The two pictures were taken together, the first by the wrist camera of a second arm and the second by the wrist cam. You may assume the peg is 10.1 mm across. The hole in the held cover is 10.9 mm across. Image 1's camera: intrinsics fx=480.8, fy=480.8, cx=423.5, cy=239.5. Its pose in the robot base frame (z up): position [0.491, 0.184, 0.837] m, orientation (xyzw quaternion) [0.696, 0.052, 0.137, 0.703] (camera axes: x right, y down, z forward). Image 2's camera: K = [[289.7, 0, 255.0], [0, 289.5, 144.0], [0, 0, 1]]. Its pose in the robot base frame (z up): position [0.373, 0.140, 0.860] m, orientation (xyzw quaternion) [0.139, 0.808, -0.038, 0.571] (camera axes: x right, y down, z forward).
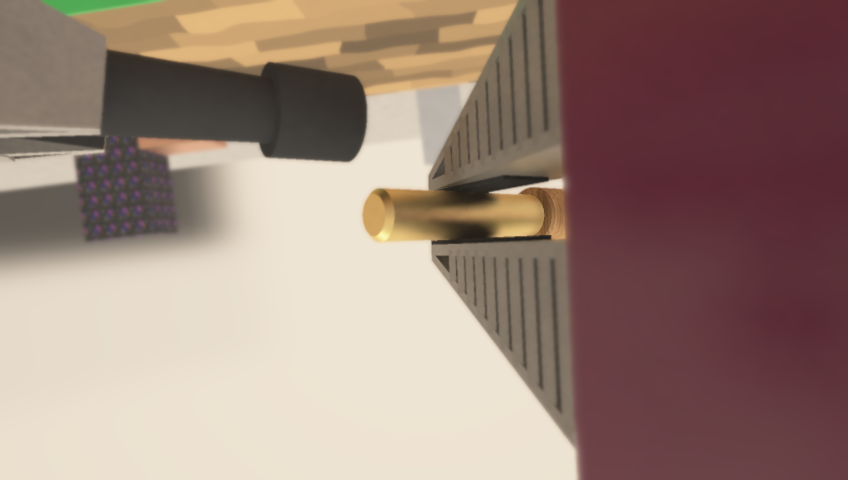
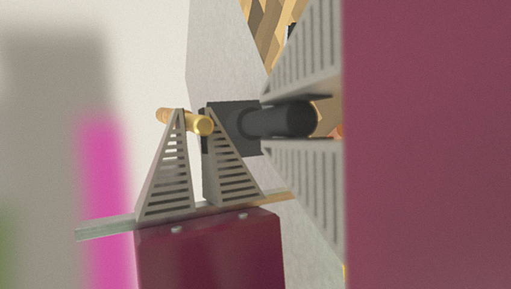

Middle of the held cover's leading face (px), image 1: [349, 119]
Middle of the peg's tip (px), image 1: [373, 215]
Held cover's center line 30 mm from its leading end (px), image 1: [157, 99]
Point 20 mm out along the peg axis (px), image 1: [266, 215]
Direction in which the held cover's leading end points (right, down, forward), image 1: [0.84, -0.04, 0.54]
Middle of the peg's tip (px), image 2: [204, 126]
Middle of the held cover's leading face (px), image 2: [240, 125]
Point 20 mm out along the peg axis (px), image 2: [217, 129]
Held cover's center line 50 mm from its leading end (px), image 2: [295, 119]
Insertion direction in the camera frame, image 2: [-0.43, -0.13, 0.89]
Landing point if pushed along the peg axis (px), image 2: [237, 124]
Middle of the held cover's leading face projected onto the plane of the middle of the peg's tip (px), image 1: [369, 122]

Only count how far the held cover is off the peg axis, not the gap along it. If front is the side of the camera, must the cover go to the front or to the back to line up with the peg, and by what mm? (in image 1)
To the front, 3.0 mm.

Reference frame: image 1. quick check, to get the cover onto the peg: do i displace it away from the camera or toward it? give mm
toward the camera, 3.0 mm

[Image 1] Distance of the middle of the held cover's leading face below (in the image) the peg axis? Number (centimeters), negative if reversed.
-1.68

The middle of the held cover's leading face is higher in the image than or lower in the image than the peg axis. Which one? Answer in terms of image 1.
Higher

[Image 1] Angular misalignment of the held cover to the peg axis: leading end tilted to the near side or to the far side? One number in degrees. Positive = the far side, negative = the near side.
-6.0

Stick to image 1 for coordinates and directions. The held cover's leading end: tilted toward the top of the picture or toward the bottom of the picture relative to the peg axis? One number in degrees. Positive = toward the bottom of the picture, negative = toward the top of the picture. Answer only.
-1.3

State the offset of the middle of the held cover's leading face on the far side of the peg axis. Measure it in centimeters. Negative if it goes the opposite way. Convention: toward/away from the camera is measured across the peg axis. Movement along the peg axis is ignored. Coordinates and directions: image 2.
1.65
